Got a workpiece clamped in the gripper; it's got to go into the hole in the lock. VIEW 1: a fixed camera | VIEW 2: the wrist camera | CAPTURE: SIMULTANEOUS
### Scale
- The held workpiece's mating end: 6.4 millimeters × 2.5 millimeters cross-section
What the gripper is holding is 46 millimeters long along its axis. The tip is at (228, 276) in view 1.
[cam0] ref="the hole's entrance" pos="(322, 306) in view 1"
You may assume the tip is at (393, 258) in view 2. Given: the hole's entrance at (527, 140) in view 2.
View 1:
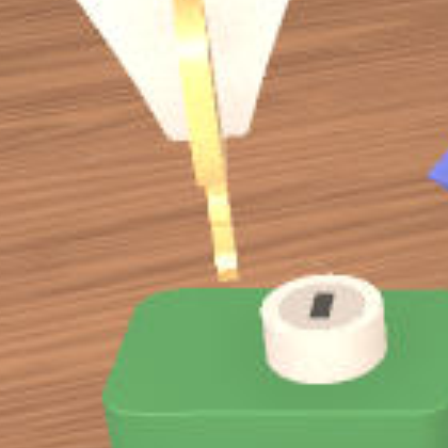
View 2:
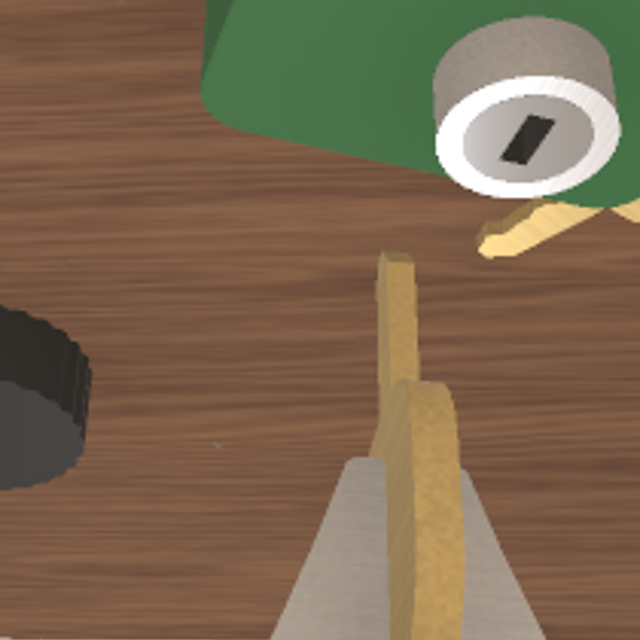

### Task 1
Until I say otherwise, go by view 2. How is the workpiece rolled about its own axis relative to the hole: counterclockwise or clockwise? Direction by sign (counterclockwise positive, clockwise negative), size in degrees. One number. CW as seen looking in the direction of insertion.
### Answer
11

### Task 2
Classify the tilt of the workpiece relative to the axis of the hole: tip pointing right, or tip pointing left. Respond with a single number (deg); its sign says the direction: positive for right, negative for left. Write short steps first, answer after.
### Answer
Tip at (393, 258)
30 mm back along its center line: (403, 542)
If it were straight, that would be at (403, 542)
The difference has a component of 0.0 px left
At about 12.12 px/mm, that's 0.0 / 12.12 = 0.0 mm
Its rear end leans asin(0.0 / 30) = 0° that way
So: 0

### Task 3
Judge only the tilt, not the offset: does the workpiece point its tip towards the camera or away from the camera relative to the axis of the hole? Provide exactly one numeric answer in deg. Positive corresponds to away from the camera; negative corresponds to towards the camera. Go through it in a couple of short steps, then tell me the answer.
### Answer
Tip at (393, 258)
30 mm back along its center line: (403, 542)
If it were straight, that would be at (403, 542)
The difference has a component of 0.0 px towards the camera
At about 5.6 px/mm, that's 0.0 / 5.6 = 0.0 mm
Its rear end leans asin(0.0 / 30) = 0° that way
So: 0

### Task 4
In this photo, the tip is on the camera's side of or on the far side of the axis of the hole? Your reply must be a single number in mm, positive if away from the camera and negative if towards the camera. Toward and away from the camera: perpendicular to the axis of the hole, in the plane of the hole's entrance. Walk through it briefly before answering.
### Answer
View 2: tip at (393, 258), hole at (527, 140)
View 1: tip at (228, 276), hole at (322, 306)
Let g be the gap along the axis, d the offset away from view 2's camera, and s the offset to the right in view 2
s ≈ -13.3 mm
In view 2 it looks 9.4 mm out along the axis: 0.74 g + 0.67 d + 0.04 s = 9.4
In view 1 it looks 5.4 mm out along the axis: 0.84 g - 0.52 d + 0.14 s = 5.4
Solving: g = 10.6 mm, d = 3.1 mm
So: 3.1
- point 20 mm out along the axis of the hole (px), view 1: (308, 186)
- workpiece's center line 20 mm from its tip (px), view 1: (211, 151)
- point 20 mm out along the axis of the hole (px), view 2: (545, 309)
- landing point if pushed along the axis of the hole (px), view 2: (390, 174)
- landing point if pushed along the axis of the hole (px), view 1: (237, 339)
